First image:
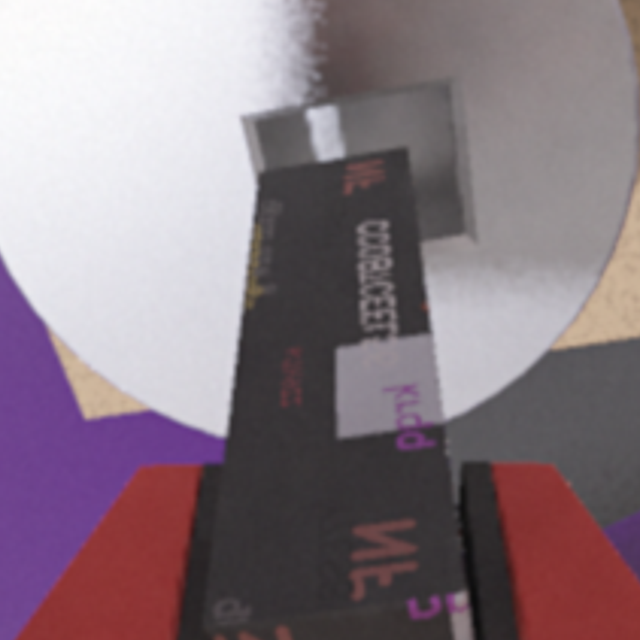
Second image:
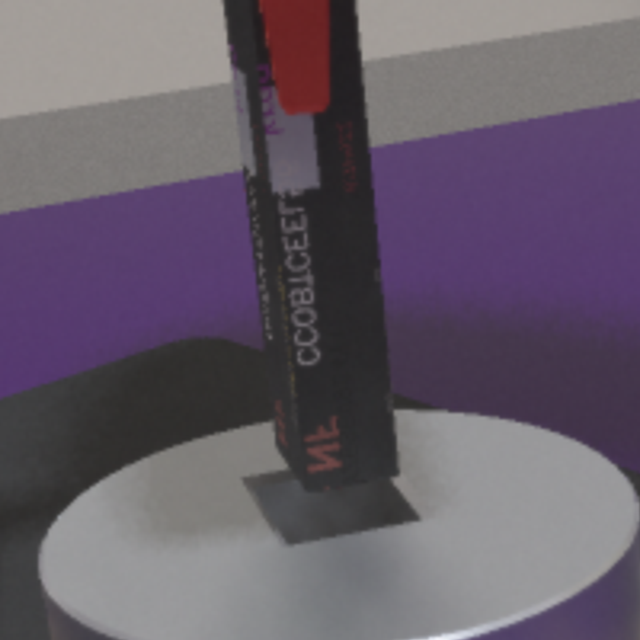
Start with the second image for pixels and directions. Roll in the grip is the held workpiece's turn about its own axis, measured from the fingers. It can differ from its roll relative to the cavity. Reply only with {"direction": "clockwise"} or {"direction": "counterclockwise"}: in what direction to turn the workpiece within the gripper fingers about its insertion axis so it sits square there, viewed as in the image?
{"direction": "clockwise"}
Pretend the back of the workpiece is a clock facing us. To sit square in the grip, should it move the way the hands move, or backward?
It should move the way the hands move, 10°.
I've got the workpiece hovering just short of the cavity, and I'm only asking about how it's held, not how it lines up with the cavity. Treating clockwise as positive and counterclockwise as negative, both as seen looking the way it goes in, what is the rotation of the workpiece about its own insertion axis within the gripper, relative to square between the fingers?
-10°
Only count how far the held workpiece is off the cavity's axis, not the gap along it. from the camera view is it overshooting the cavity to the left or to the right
to the right
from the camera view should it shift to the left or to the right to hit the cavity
to the left
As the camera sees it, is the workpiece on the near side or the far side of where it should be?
the near side
